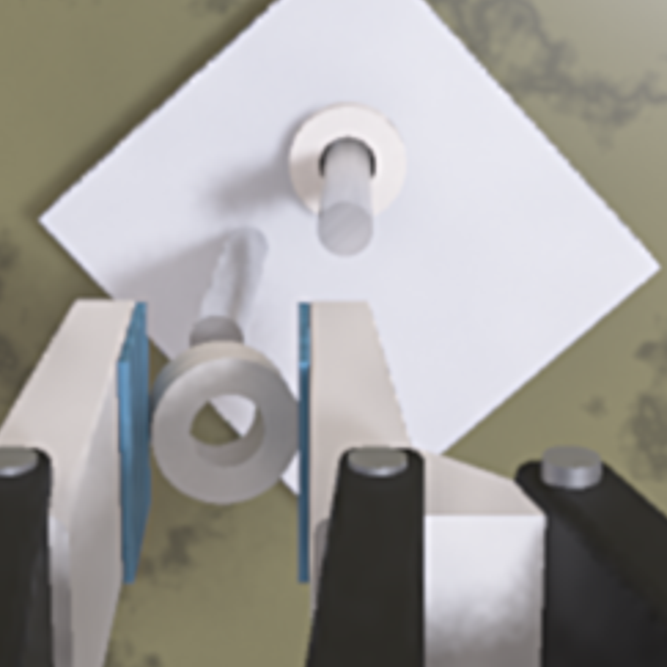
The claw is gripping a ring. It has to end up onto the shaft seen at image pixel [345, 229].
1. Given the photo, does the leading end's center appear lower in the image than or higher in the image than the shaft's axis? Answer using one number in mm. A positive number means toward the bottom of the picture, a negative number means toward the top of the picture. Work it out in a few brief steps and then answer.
Leading end at (218, 411), shaft at (345, 229)
Gap along the axis ≈ 7.0 mm
Pushed straight on, it lands at (223, 391)
Its miss has a component of 163.3 px toward the bottom of the picture
Scale that way ≈ 8.61 px/mm
Offset = 163.3 / 8.61 = 19.0 mm
Answer: +19.0
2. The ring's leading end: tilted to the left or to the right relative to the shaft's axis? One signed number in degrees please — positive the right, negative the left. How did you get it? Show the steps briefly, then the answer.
Leading end at (218, 411)
10 mm back along its center line: (232, 442)
If it were straight, that would be at (210, 441)
The difference has a component of 21.5 px to the right
At about 9.61 px/mm, that's 21.5 / 9.61 = 2.2 mm
Its tail end leans asin(2.2 / 10) = 13° that way, so its leading end points to the left
Answer: -13
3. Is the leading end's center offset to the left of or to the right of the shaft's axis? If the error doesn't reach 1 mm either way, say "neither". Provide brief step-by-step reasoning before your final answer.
Leading end at (218, 411), shaft at (345, 229)
Gap along the axis ≈ 7.0 mm
Pushed straight on, it lands at (223, 391)
Its miss has a component of 121.6 px to the left
Scale that way ≈ 8.85 px/mm
Offset = 121.6 / 8.85 = 13.7 mm
Answer: left
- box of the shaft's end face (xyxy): [317, 201, 373, 256]
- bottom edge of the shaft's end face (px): (345, 257)
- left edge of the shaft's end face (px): (316, 229)
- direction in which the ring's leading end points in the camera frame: [-0.19, -0.17, 0.97]
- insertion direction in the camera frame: [0.03, -0.15, 0.99]
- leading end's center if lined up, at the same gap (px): (344, 242)
